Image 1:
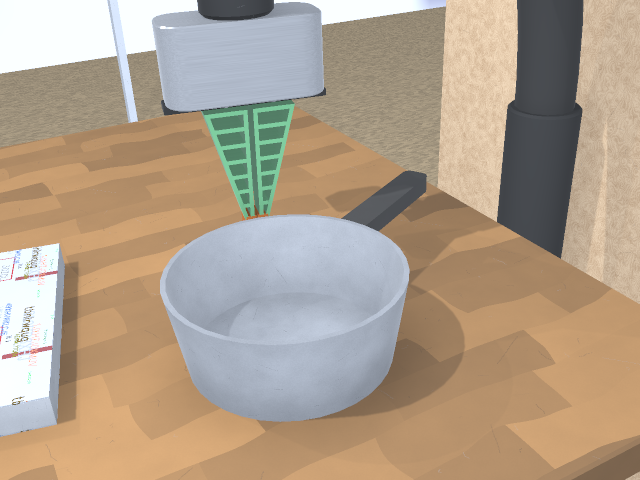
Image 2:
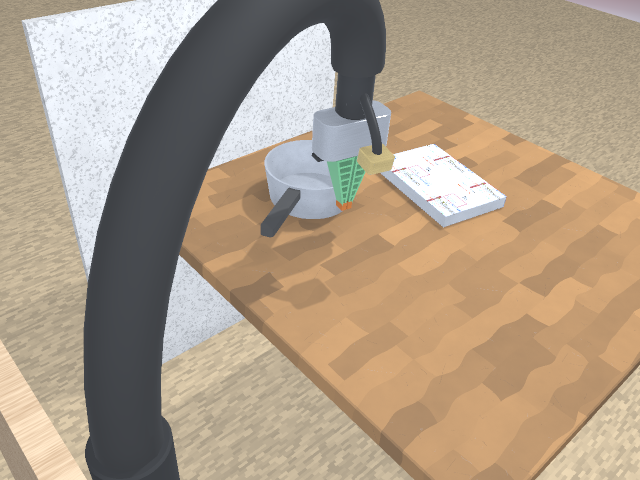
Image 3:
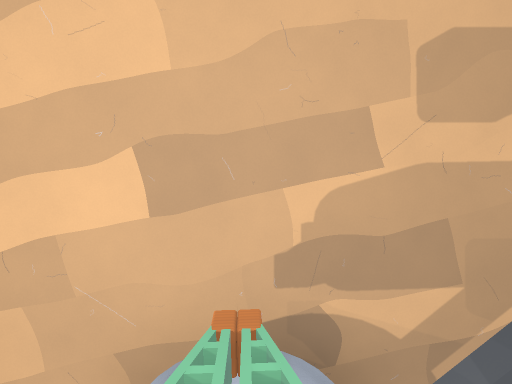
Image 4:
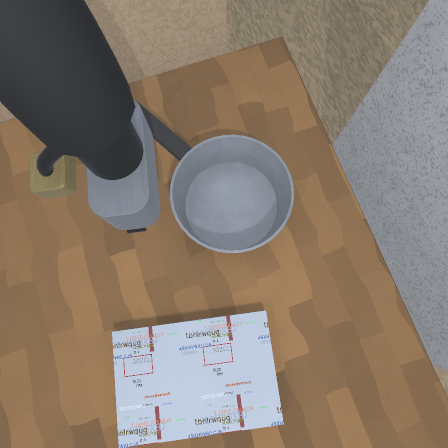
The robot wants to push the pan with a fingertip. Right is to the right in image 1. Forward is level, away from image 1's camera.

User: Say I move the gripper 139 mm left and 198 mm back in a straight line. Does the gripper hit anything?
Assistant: Yes
